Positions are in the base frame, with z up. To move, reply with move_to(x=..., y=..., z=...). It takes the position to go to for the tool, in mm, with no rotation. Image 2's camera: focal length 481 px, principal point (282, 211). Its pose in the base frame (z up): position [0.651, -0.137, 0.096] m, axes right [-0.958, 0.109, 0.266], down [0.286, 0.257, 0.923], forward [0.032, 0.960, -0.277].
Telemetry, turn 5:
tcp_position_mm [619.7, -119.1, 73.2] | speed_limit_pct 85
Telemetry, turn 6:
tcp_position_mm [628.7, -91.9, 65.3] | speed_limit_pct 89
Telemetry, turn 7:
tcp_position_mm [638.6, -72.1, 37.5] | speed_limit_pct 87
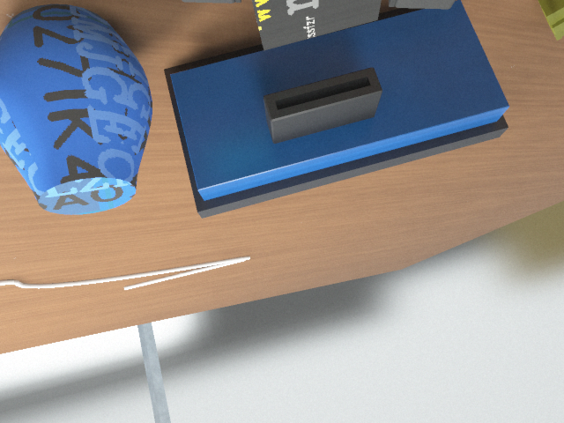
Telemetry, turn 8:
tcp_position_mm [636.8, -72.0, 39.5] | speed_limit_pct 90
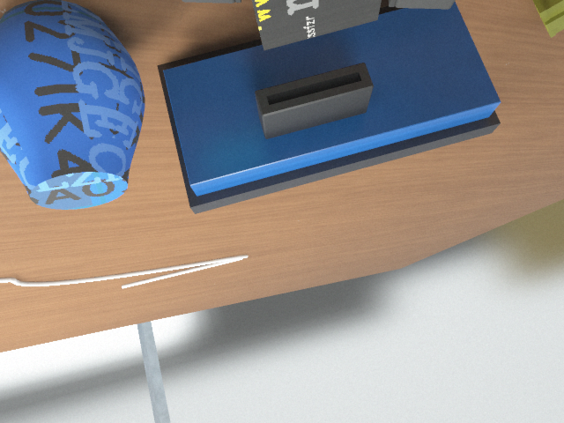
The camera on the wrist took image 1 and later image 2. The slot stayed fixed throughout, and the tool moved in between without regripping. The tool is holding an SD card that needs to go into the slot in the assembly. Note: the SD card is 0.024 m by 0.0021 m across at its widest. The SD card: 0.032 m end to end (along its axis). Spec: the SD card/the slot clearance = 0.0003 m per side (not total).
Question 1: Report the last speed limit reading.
90%
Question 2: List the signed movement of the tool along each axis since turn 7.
[-1.8, 0.1, 2.0]
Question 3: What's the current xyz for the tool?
[636.8, -72.0, 39.5]
